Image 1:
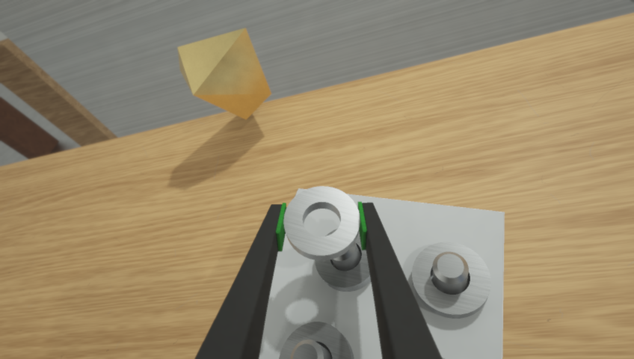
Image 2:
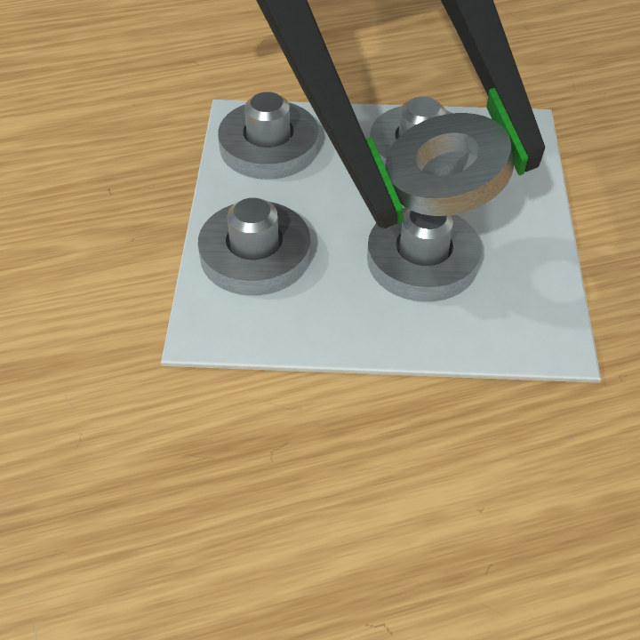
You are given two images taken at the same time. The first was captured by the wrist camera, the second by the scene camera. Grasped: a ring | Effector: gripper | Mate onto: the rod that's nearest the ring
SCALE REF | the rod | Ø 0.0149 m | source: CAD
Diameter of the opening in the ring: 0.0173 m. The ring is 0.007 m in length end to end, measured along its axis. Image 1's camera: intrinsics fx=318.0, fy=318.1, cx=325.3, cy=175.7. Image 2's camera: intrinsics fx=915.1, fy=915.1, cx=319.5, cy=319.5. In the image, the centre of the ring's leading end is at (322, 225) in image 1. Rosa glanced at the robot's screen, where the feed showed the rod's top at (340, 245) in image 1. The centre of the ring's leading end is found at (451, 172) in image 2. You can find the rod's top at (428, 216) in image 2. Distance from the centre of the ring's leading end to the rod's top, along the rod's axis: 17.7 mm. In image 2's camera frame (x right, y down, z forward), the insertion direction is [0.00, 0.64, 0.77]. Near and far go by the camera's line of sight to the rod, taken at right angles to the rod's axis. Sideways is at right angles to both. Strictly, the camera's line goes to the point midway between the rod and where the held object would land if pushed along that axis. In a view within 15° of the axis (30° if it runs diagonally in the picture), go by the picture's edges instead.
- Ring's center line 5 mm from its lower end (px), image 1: (321, 220)
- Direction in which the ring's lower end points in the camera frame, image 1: [0.02, 0.56, 0.83]
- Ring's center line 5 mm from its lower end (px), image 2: (448, 158)
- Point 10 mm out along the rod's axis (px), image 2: (431, 190)
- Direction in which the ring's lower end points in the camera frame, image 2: [0.27, 0.62, 0.73]
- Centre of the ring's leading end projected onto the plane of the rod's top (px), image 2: (444, 218)
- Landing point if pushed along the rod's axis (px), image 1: (332, 241)

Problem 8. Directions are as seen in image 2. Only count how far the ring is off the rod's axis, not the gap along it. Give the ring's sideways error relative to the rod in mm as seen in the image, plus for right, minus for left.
+5 mm

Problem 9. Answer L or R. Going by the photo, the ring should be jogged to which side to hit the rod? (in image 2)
L

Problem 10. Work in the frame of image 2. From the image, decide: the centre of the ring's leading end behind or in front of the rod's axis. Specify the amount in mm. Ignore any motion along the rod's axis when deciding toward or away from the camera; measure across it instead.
0 mm

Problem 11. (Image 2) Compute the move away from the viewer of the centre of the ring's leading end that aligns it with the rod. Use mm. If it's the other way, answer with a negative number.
0

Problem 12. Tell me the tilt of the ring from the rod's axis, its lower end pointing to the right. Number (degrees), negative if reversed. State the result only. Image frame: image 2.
15
